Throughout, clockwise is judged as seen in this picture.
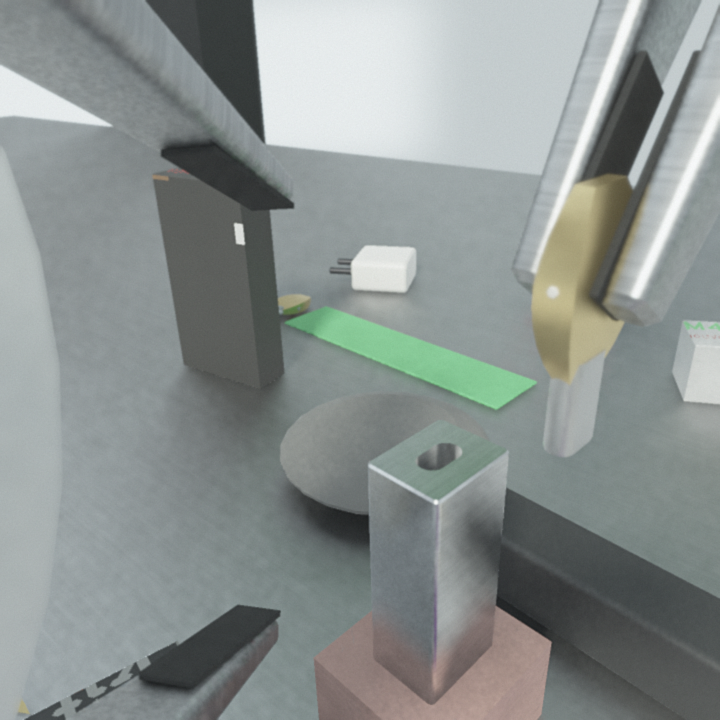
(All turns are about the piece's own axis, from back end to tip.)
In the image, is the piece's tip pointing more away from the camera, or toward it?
away
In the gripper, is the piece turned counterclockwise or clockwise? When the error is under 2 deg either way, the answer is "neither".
neither
